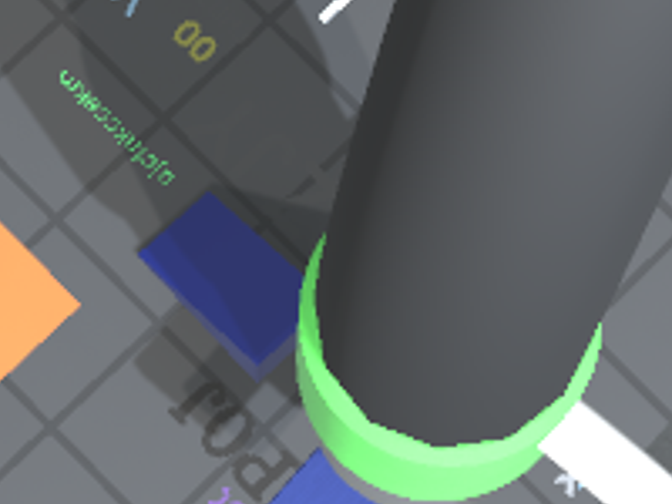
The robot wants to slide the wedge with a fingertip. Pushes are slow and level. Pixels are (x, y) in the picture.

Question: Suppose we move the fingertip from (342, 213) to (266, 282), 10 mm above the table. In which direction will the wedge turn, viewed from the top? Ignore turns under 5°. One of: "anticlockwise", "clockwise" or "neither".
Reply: neither
